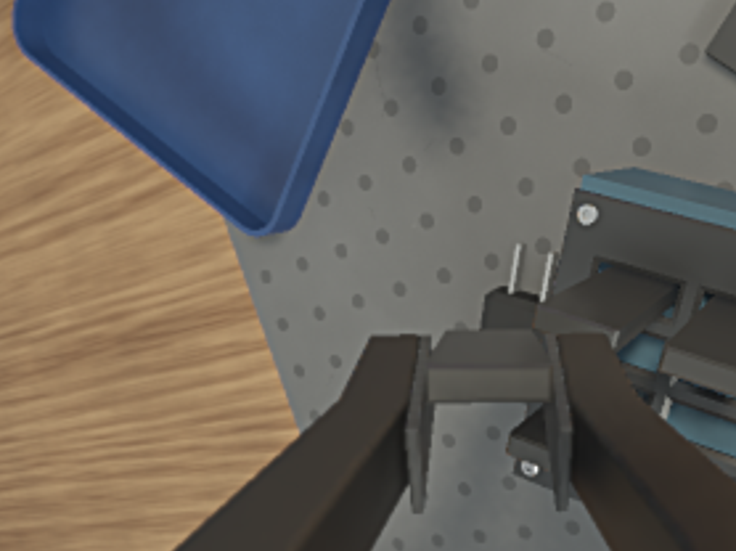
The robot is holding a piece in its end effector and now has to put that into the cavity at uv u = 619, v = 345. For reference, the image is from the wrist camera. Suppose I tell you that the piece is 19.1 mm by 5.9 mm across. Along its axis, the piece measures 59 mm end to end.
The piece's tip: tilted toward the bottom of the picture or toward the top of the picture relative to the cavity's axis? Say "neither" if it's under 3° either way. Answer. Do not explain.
Down
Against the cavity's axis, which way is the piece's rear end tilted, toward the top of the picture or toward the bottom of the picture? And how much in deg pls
9° up
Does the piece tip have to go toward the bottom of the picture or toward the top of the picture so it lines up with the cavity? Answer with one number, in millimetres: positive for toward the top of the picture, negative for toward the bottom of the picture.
-10.9
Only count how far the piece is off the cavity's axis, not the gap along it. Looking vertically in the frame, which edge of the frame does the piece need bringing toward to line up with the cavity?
The bottom edge
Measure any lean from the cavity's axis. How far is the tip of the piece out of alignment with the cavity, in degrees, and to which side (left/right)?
26 degrees, left
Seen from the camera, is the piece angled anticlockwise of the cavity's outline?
Yes
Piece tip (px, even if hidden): x=488, y=342
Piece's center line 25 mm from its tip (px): x=488, y=356
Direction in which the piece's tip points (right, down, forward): [-0.02, -0.14, 0.99]
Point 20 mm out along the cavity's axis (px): x=596, y=364
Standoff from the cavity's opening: 48.7 mm
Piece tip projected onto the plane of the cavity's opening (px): x=565, y=301
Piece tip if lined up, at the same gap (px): x=554, y=399
